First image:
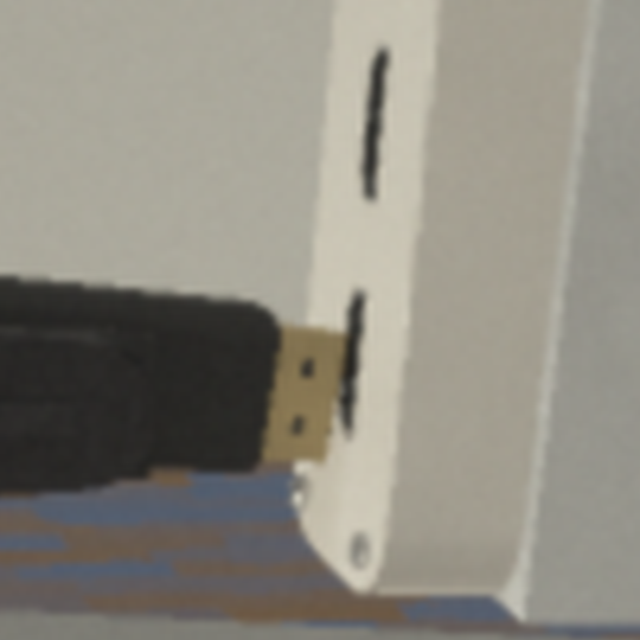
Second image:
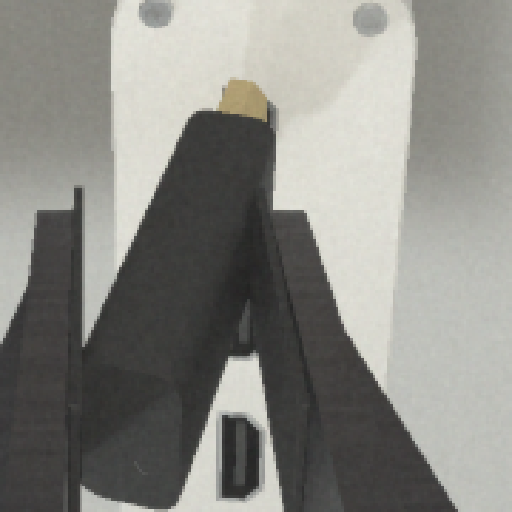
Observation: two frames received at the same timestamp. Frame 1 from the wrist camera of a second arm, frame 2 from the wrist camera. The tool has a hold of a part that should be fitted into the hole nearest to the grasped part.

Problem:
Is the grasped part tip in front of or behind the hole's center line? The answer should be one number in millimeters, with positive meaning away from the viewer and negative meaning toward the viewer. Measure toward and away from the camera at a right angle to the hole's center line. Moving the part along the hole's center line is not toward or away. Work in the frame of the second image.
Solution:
-3.6
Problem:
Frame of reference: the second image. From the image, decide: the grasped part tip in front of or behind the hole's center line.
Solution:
in front
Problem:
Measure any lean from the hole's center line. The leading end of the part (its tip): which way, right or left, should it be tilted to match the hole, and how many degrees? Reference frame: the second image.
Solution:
Left, 9.9°
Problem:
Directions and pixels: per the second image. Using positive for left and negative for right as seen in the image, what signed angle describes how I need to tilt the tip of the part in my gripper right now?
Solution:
9.9°
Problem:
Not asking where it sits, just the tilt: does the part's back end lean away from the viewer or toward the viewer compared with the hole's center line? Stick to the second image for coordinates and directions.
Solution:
away
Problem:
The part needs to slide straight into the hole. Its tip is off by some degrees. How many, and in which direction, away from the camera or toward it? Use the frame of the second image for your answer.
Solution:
4.8 degrees, toward the camera.
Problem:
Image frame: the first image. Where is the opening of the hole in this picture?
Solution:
(351, 361)
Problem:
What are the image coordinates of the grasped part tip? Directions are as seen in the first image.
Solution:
(329, 394)
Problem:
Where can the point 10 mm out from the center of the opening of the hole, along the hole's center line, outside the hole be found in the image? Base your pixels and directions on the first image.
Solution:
(261, 357)
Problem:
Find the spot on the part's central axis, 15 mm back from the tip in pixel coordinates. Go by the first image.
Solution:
(201, 383)
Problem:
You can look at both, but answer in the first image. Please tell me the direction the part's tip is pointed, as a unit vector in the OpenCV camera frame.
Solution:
[0.87, -0.01, 0.49]
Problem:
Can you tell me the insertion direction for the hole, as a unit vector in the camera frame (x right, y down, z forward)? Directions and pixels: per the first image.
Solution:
[0.95, -0.01, 0.32]
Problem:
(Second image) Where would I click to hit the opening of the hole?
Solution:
(248, 146)
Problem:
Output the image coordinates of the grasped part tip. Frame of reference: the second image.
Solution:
(248, 129)
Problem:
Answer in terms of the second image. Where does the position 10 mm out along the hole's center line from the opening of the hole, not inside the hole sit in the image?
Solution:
(244, 192)
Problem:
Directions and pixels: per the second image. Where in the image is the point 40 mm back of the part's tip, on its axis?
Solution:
(156, 364)
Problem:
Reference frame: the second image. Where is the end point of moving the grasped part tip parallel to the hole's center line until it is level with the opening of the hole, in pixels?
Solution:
(248, 119)
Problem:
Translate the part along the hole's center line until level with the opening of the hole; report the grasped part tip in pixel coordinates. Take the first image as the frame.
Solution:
(348, 395)
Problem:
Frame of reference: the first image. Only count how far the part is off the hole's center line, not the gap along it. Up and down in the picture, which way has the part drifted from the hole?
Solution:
Down
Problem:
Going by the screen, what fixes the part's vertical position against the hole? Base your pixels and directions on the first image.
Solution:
Bring it higher
